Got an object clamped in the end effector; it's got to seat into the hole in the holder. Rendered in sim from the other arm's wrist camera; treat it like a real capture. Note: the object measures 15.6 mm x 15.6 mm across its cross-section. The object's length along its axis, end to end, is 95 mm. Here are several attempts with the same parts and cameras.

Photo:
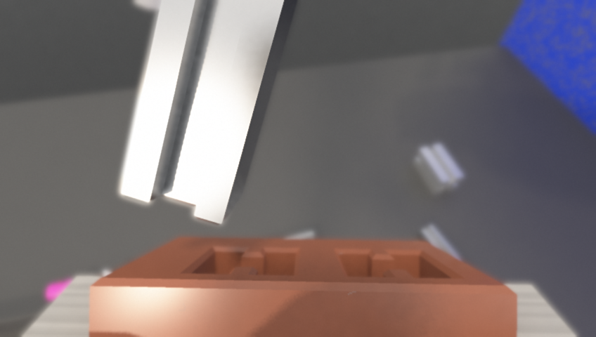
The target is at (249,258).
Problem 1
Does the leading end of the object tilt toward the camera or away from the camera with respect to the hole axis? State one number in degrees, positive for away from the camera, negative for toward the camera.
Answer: 15
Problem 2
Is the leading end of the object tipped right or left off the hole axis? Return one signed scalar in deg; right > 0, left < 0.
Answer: -13
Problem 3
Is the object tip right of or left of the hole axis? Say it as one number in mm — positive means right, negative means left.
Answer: -10.8
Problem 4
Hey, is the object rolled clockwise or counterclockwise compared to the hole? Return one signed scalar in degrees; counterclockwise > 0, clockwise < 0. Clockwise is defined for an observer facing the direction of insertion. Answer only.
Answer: 1
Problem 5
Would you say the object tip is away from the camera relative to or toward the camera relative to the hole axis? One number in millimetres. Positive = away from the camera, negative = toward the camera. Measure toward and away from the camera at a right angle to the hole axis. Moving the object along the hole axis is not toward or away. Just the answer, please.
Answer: -4.8
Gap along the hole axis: 12.2 mm

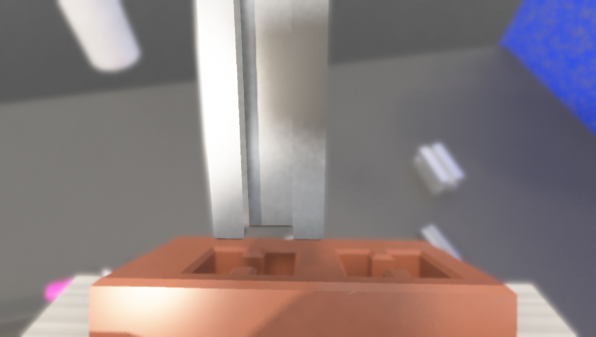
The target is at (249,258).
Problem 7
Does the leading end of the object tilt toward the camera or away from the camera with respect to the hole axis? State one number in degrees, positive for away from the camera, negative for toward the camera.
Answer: 15
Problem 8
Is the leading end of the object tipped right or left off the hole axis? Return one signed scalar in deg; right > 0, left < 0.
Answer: 2
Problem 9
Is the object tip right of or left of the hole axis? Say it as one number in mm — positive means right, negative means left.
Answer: 4.2
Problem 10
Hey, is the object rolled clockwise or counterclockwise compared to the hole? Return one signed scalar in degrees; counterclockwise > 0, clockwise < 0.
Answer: 0
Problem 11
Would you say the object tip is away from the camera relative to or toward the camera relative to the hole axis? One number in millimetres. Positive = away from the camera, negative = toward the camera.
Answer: -10.1
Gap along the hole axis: 9.1 mm

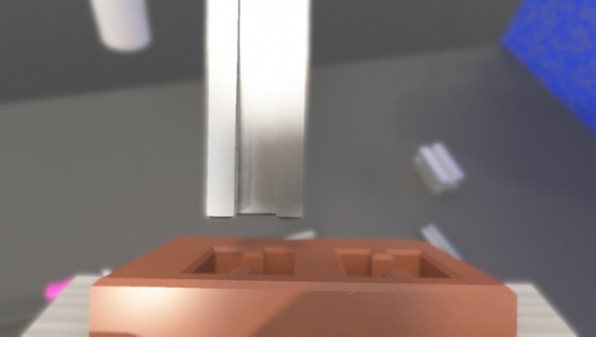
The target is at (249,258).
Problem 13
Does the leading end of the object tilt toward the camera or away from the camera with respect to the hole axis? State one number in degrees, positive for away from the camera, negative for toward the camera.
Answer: 0
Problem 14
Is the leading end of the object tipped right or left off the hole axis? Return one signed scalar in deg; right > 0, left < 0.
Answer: 0
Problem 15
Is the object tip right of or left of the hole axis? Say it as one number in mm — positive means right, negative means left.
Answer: 1.7
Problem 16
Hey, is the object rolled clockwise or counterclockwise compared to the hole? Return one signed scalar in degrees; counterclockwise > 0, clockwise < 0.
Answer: 3
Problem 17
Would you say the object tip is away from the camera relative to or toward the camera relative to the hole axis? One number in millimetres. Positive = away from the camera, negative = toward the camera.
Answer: -2.8
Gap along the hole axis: 9.1 mm

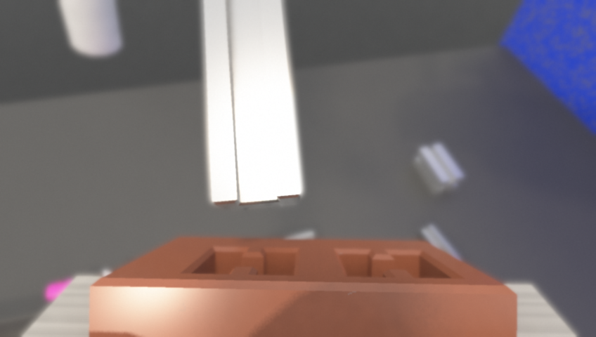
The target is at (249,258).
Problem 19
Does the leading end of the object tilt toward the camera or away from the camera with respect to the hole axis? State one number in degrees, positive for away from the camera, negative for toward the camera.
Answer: -12
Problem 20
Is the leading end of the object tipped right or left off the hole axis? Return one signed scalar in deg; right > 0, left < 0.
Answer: 5
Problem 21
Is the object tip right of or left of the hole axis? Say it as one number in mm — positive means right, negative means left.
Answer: 2.1
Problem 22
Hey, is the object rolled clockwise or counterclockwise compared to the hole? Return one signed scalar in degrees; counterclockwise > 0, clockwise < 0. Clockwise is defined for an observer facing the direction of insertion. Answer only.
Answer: 2
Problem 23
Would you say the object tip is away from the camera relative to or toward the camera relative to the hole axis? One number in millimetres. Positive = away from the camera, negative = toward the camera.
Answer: 1.1
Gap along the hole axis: 10.3 mm

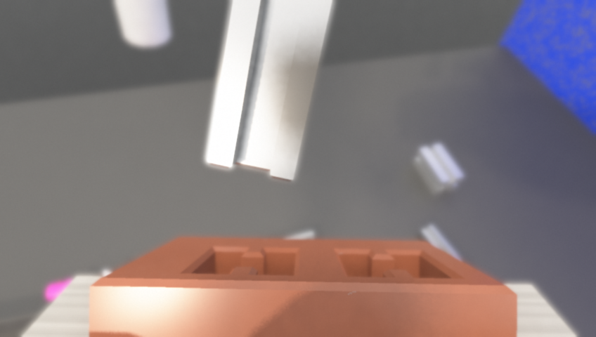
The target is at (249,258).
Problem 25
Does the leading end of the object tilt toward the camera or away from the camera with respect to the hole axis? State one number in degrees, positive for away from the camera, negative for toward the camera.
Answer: 14
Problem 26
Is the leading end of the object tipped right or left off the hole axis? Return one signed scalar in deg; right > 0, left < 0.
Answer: -9
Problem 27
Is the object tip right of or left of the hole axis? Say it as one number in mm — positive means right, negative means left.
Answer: 1.3
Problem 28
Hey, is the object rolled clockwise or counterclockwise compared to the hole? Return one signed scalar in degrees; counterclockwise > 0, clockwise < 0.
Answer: 0
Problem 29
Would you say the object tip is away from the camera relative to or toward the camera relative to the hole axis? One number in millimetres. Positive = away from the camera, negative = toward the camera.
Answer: 1.8
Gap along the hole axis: 18.2 mm

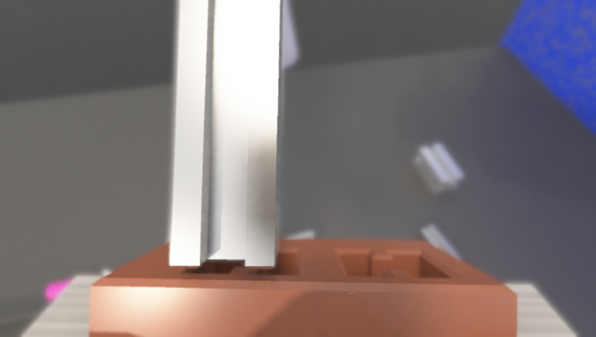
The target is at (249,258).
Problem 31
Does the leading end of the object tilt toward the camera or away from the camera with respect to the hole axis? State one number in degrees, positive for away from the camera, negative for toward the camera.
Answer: -3
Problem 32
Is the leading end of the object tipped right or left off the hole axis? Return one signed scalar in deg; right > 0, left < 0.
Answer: 0
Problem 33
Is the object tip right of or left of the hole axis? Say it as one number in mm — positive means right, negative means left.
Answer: -3.1
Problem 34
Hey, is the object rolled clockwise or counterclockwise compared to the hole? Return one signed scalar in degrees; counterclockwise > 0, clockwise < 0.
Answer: 2
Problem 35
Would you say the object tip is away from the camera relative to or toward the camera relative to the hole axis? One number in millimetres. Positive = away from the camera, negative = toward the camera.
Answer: -6.1
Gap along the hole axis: 1.8 mm

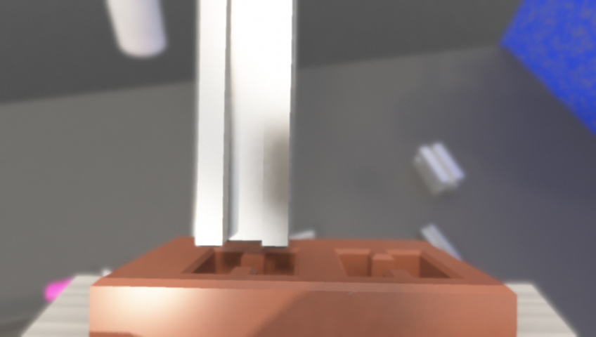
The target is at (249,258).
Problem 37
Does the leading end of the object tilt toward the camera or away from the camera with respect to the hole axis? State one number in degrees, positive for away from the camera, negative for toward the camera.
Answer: 0
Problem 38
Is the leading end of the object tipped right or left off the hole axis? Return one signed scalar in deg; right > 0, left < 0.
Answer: 0
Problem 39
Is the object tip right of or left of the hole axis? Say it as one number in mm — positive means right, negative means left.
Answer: 0.0
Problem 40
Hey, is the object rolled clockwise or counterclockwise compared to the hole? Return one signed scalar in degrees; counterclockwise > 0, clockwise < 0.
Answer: 0
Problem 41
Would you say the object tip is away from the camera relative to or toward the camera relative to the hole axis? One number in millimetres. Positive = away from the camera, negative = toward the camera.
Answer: 0.0
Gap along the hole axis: 3.8 mm

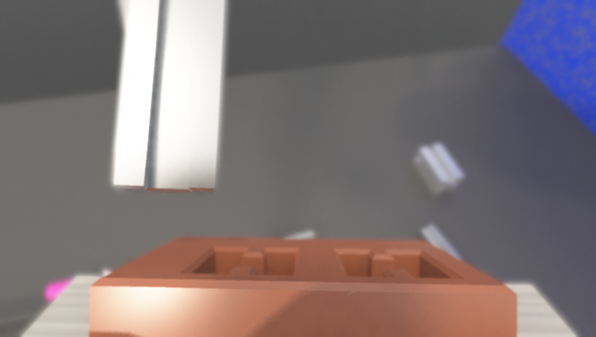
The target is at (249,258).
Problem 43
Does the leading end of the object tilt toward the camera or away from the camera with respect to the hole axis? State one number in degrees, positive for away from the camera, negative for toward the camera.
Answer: -7
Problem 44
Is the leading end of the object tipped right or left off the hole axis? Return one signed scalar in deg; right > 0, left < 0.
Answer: -2
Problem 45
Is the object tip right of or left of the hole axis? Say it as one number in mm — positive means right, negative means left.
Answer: -14.6
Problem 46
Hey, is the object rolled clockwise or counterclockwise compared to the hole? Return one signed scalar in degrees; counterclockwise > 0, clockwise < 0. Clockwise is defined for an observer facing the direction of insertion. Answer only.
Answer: 16
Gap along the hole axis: 12.8 mm
